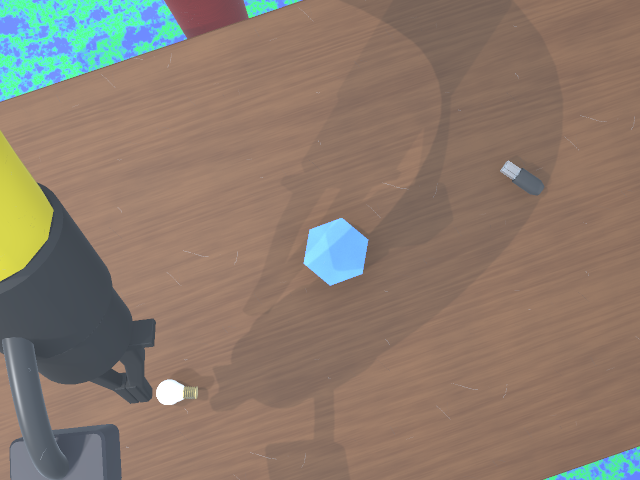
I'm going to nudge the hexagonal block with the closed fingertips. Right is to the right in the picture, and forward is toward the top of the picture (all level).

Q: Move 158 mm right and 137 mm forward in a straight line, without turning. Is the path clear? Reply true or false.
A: true
